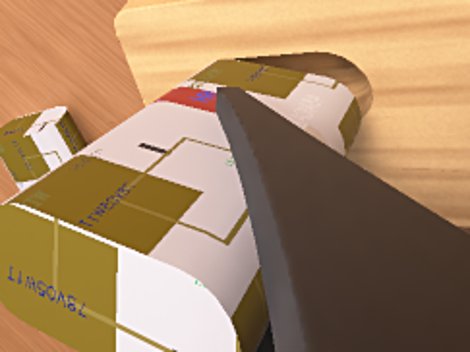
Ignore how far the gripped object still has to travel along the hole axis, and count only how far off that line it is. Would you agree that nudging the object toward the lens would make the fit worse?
Yes
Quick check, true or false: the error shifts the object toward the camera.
True
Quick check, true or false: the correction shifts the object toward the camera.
False
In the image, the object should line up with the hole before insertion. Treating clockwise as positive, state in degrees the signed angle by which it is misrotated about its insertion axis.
+15°
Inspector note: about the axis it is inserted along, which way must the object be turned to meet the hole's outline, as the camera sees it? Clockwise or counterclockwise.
counterclockwise
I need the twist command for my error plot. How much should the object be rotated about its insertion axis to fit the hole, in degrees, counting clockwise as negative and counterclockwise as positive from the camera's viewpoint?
15°
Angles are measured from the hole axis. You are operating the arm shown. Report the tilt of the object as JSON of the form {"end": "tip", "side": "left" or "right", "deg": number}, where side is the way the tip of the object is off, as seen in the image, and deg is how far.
{"end": "tip", "side": "right", "deg": 9}
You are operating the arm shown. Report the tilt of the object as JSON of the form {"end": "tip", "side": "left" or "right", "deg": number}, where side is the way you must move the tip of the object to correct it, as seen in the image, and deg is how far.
{"end": "tip", "side": "left", "deg": 9}
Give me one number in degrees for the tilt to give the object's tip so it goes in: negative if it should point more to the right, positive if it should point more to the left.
+9°
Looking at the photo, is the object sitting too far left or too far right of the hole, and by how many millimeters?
Too far left, 0.7 mm
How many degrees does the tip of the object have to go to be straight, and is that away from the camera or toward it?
16°, toward the camera
